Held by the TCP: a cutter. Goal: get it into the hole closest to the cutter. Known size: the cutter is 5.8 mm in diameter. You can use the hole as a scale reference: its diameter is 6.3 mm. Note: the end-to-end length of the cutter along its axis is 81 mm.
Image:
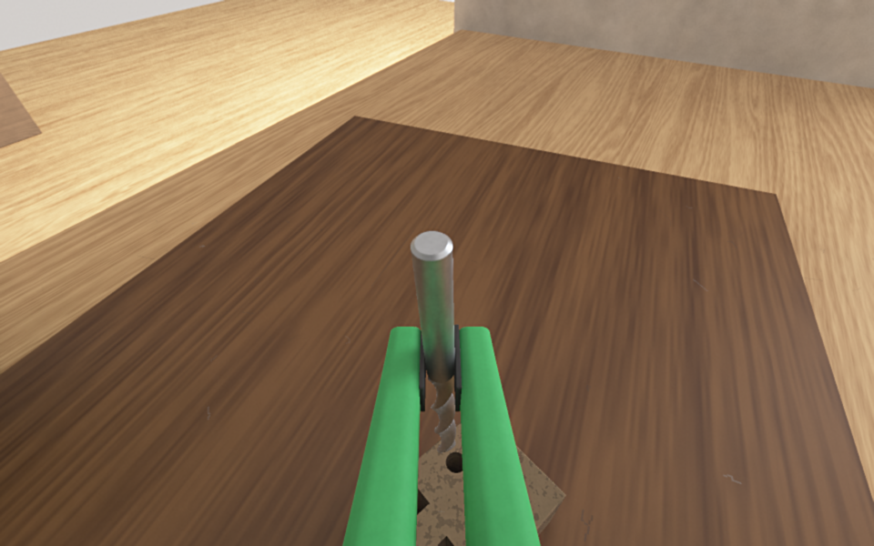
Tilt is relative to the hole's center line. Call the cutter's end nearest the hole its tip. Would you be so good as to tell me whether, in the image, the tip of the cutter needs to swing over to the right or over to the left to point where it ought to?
It needs to swing 2° over to the left.
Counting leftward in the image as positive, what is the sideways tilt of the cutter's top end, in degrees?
2°
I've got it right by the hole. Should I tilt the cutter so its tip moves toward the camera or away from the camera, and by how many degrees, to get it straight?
Tip toward the camera, 5°
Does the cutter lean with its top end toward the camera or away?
toward
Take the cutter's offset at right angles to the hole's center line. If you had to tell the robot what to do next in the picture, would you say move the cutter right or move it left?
I'd say move it right.
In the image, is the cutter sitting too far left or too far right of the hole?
Left
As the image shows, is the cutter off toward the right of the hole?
No
